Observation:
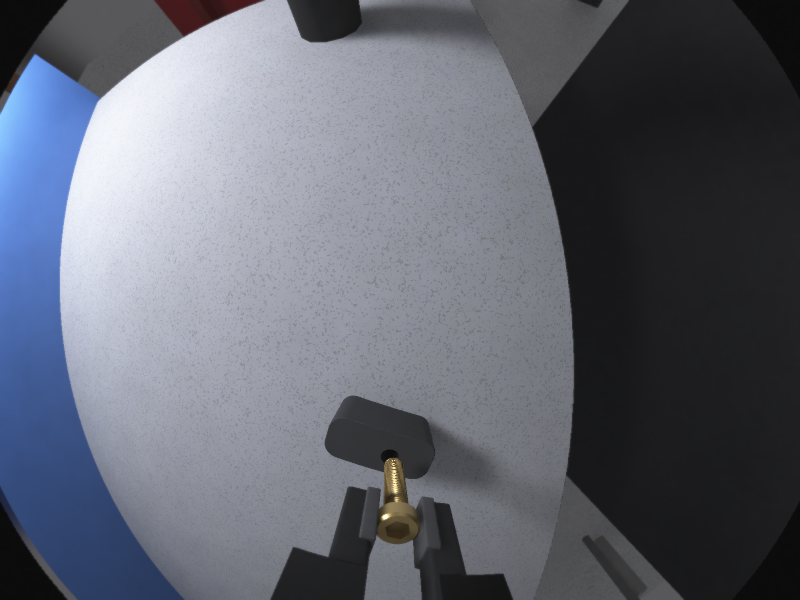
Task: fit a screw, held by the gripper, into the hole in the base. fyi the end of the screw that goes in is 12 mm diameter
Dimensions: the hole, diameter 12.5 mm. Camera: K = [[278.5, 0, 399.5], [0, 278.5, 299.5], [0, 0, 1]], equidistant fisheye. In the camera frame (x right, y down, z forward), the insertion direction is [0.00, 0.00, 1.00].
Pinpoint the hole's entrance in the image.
(389, 457)
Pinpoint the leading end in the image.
(393, 465)
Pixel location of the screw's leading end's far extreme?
(393, 473)
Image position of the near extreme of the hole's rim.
(390, 449)
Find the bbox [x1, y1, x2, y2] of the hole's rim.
[380, 449, 399, 464]
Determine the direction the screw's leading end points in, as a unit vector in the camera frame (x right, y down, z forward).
[-0.04, 0.16, 0.99]
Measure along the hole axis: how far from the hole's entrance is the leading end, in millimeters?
13.7 mm
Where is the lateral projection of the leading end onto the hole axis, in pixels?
(389, 468)
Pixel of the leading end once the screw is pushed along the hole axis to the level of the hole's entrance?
(394, 454)
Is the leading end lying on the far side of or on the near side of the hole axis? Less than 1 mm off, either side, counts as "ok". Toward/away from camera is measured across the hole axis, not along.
Near side
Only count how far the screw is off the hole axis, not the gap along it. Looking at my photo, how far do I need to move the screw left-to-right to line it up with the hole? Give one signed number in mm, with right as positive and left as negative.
-2.7 mm
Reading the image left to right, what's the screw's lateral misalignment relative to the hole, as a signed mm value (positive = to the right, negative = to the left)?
+2.7 mm
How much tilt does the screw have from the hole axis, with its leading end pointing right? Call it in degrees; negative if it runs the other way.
-2
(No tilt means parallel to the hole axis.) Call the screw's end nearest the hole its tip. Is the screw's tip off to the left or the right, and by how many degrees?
The left, 2°
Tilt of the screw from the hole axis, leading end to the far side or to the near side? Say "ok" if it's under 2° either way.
Far side
